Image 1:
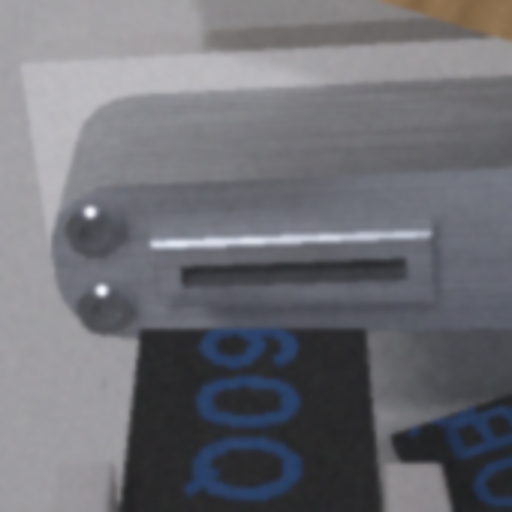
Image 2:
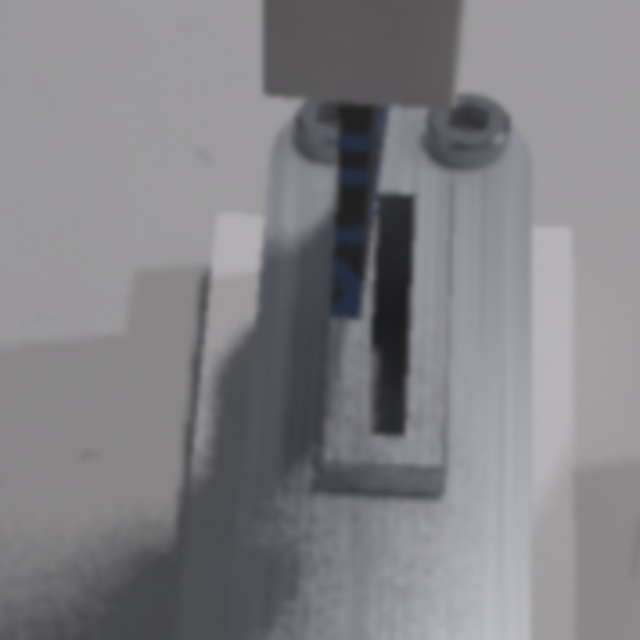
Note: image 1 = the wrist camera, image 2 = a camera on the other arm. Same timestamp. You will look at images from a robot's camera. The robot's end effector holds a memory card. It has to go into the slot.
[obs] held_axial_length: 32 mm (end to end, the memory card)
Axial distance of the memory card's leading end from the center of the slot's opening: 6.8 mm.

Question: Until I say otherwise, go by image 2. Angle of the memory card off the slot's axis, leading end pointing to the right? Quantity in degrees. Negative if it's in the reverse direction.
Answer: 0
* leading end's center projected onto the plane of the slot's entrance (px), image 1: x=255, y=294
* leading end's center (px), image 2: x=362, y=199
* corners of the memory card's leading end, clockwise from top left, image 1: x=139, y=327, x=366, y=326, x=366, y=343, x=140, y=343
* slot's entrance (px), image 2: x=391, y=310
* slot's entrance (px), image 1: x=293, y=273
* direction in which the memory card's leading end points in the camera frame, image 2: [0.05, 0.57, 0.82]
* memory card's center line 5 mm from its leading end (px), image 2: x=365, y=148
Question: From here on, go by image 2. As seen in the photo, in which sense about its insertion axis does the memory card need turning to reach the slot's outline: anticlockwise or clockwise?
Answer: anticlockwise
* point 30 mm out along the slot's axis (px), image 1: x=289, y=477
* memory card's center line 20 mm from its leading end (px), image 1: x=250, y=475
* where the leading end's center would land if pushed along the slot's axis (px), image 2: x=358, y=266
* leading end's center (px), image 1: x=252, y=335
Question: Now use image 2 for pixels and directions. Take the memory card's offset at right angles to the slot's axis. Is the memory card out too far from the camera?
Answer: Yes
